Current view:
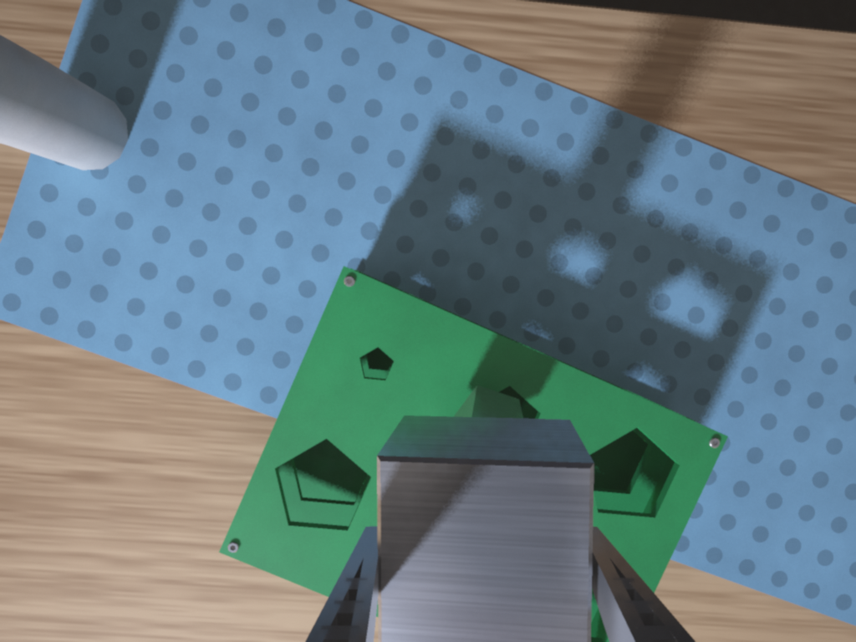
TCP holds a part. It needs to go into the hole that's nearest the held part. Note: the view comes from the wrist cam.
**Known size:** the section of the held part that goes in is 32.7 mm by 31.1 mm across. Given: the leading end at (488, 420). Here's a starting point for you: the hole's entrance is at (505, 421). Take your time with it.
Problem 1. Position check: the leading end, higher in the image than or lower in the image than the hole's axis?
Higher

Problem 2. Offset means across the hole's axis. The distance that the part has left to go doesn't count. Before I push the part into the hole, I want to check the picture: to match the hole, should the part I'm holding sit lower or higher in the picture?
lower

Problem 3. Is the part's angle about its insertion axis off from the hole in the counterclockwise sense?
Yes.

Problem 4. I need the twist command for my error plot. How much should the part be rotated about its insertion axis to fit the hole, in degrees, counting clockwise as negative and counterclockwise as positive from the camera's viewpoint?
-24.0°

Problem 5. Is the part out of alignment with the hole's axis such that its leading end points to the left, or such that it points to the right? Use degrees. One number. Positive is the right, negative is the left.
8.5

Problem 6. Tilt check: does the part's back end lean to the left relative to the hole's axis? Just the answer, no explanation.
Yes

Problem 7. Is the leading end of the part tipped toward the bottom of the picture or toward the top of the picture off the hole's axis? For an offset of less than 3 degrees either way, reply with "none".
none

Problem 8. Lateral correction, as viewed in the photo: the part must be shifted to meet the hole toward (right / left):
Right
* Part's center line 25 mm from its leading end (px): (487, 434)
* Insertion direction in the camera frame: [-0.03, -0.06, 1.00]
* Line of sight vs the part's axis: 13.6 degrees
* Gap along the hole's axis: 12.7 mm
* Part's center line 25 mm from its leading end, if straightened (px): (496, 434)
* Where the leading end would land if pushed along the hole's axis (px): (484, 414)
